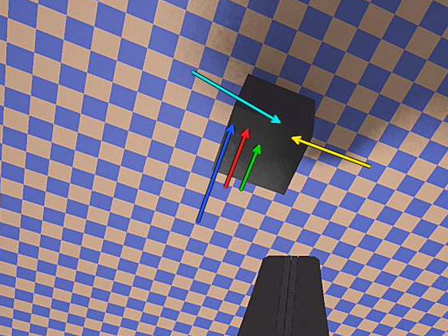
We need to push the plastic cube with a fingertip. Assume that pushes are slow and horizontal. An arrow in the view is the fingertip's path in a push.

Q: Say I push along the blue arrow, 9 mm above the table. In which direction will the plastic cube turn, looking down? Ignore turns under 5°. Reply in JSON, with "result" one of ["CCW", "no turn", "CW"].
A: {"result": "CW"}
